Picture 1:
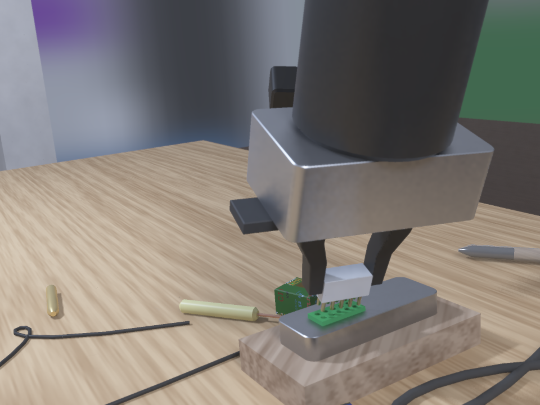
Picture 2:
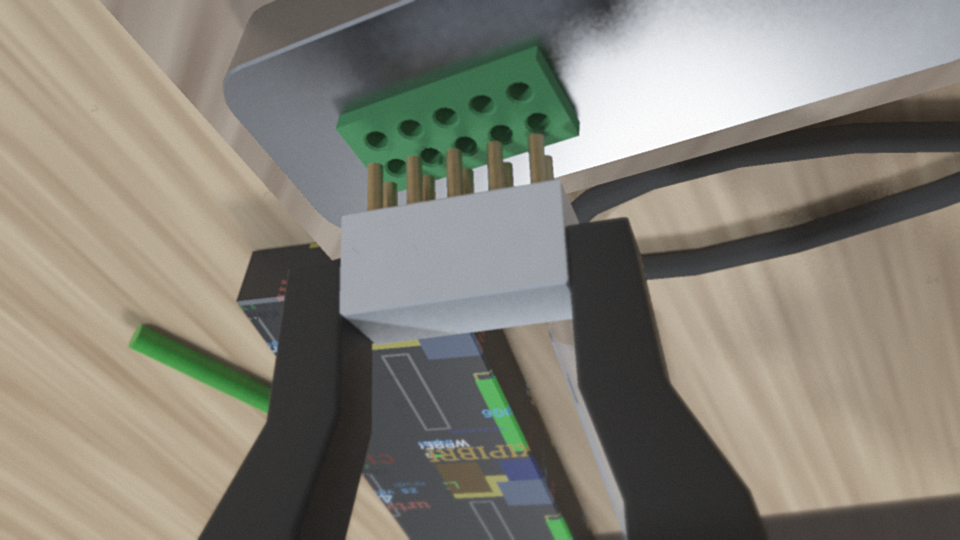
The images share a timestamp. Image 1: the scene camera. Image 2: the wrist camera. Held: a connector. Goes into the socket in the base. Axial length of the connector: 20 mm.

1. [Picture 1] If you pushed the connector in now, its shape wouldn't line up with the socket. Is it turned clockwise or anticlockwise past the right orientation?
It's turned clockwise past it.
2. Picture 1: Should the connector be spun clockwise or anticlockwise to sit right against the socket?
anticlockwise
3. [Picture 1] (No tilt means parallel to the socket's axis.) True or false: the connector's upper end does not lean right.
false
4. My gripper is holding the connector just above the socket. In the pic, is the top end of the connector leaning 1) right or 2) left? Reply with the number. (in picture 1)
1
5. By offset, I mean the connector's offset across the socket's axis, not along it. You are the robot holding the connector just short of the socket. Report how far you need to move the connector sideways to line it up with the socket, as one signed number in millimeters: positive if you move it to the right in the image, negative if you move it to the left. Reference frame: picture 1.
-1.2 mm
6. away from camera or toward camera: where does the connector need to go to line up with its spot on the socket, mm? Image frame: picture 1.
away from camera, 1.3 mm
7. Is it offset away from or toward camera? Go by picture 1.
Toward
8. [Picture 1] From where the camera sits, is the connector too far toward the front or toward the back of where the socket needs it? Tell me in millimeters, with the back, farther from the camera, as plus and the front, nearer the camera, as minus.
-1.3 mm
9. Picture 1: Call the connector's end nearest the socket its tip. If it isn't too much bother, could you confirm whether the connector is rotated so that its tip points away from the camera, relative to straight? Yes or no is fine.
Yes
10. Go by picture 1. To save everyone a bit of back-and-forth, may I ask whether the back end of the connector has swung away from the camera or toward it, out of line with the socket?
Toward
